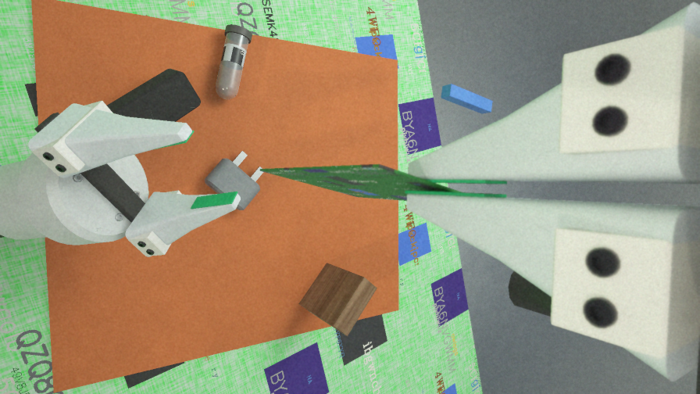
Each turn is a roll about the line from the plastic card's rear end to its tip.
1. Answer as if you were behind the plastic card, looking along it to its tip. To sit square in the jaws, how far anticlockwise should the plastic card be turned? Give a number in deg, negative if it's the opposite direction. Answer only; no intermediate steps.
12
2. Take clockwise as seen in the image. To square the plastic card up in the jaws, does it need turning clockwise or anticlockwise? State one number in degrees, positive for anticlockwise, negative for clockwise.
12
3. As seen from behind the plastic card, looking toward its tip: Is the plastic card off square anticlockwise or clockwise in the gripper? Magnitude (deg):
Clockwise, 12 deg
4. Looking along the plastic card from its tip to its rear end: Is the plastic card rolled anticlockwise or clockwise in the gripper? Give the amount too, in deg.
Anticlockwise, 12 deg
